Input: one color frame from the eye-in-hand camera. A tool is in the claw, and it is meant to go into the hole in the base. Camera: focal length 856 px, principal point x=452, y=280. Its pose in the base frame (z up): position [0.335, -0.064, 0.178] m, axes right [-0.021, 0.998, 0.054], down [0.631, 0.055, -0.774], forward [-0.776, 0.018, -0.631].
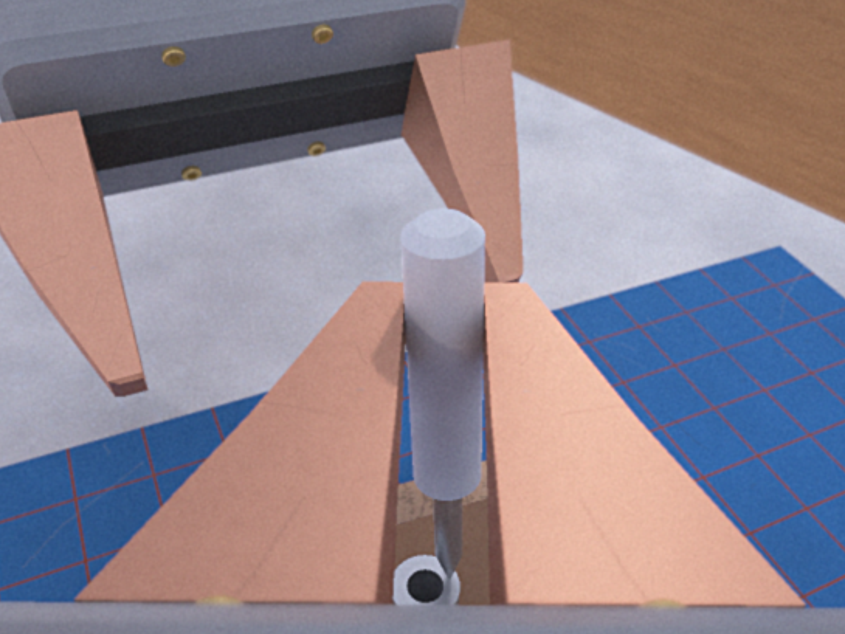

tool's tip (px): x=449, y=577
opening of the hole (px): x=425, y=585
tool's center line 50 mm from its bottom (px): x=445, y=381
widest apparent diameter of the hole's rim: 37 px
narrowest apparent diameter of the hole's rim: 34 px
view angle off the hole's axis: 31°
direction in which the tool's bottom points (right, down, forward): [0.01, 0.81, 0.59]
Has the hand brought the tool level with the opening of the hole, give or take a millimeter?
yes
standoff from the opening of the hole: 0 mm
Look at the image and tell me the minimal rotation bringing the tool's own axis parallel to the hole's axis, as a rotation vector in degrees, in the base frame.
[-4, 3, 0]
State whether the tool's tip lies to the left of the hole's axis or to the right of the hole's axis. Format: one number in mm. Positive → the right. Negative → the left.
4
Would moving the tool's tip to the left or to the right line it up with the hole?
left
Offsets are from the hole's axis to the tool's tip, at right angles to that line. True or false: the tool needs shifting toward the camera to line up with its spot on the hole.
True
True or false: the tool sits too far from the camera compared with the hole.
True
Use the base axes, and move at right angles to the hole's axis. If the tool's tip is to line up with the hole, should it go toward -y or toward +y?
-y
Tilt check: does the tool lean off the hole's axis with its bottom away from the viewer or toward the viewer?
toward
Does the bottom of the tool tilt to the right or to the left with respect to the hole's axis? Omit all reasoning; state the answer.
right
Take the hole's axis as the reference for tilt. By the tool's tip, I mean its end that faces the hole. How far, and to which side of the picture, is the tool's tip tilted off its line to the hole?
4° to the right
